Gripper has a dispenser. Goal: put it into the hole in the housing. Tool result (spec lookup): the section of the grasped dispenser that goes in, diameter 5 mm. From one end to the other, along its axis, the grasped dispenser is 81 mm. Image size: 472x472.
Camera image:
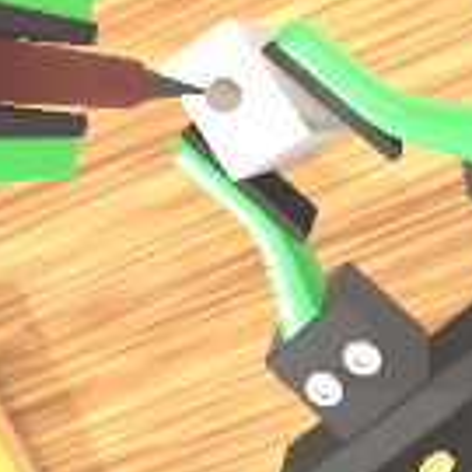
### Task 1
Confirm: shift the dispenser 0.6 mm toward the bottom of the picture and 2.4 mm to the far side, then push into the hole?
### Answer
Not yet. That move goes the wrong way. Swing the dispenser's back end 2° to the near side, pivoting on its leading end. Move the dispenser 0.6 mm toward the bottom of the picture and 2.4 mm to the near side. Then push it straight in.

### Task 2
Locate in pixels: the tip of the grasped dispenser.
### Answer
(202, 91)

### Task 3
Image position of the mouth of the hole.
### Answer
(223, 95)

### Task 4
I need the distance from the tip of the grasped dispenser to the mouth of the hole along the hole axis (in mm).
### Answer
2.4 mm

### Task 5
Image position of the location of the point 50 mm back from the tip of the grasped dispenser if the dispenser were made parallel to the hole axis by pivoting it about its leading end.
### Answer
(60, 90)

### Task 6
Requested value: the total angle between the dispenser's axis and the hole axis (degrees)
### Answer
3°
